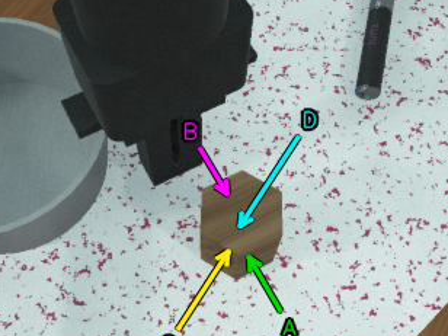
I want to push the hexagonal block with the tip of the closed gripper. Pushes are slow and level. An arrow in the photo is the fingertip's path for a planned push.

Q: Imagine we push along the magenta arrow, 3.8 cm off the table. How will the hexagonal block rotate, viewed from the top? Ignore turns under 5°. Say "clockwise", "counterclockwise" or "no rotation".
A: no rotation
